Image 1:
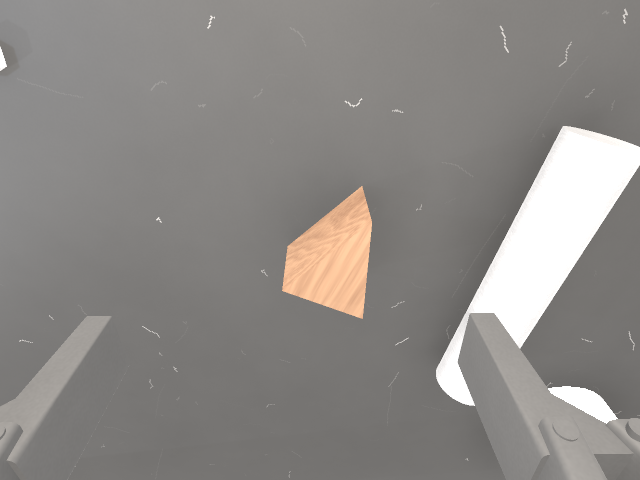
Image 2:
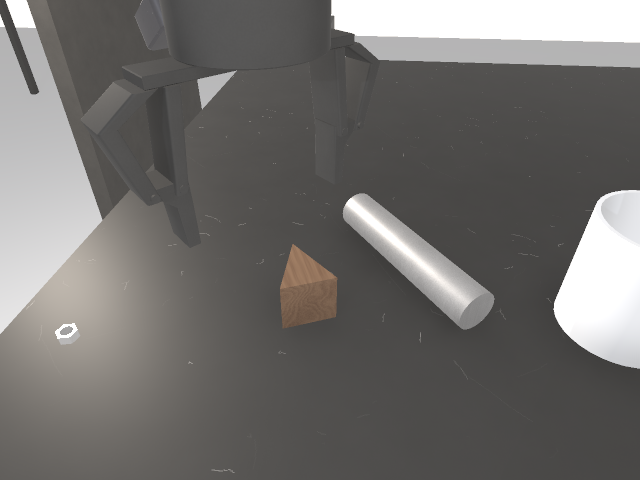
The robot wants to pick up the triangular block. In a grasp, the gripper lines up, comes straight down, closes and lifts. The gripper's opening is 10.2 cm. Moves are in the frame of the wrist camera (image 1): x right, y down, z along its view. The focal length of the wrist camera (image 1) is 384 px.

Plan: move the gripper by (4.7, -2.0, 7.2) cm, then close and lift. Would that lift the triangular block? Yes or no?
No
